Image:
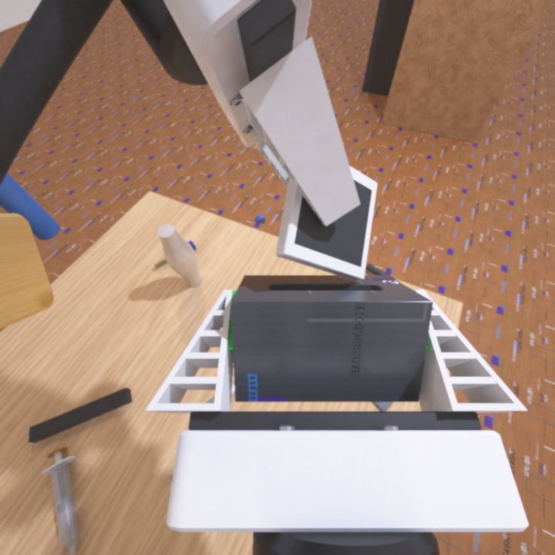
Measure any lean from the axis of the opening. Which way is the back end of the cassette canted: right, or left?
It's canted right.

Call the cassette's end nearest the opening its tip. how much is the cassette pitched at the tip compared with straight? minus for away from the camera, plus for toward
+22°

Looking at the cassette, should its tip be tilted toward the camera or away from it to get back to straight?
away

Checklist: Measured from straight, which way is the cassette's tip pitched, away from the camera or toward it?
The tip is pitched 22° toward the camera.

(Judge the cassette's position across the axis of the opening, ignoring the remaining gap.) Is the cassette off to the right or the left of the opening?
It's off to the left.
